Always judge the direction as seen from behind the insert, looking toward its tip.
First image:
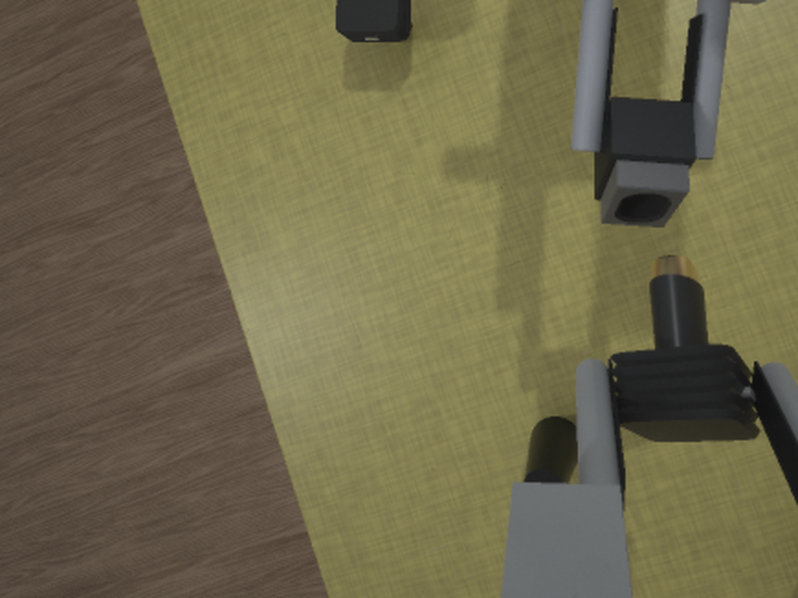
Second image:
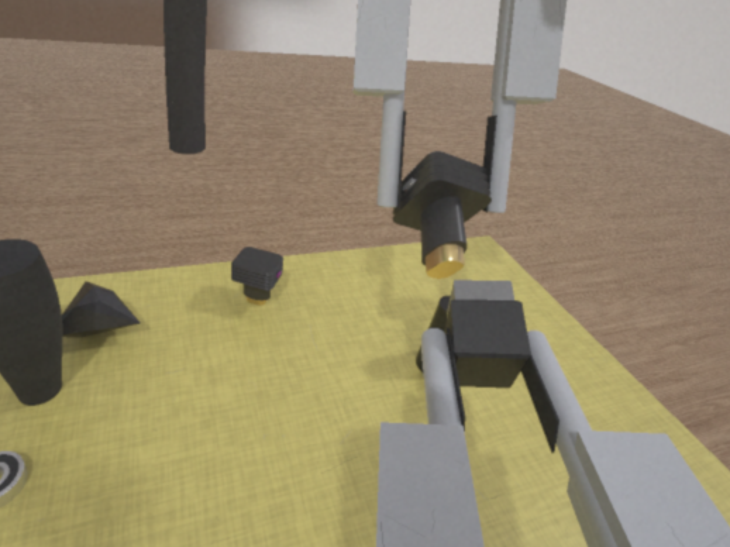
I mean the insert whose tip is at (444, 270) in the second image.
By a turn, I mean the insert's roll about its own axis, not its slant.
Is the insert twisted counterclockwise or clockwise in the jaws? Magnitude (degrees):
24° counterclockwise
